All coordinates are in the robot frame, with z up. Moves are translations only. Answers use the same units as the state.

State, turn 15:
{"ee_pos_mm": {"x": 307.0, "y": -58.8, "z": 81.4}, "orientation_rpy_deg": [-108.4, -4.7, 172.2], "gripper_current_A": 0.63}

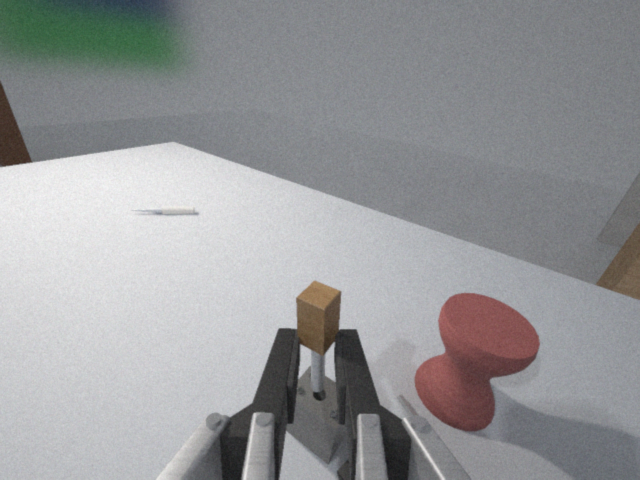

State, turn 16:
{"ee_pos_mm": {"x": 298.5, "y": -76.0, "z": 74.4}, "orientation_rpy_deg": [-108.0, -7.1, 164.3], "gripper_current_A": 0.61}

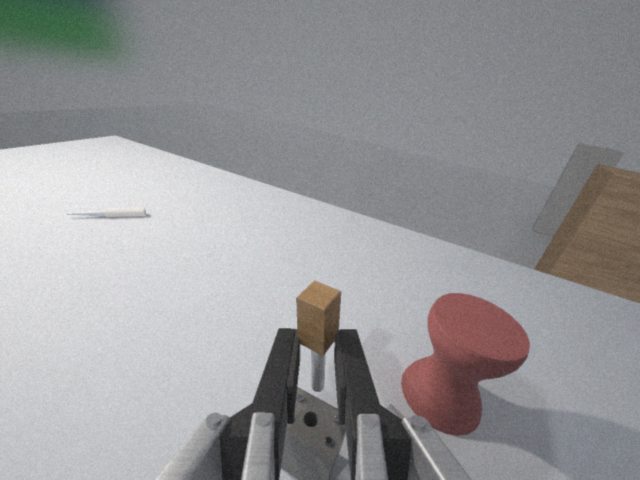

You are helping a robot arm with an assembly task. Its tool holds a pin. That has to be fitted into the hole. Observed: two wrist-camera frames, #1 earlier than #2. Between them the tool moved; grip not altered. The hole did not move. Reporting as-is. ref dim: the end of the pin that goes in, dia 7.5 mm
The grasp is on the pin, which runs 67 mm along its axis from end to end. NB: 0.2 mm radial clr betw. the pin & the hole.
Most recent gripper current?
0.61 A
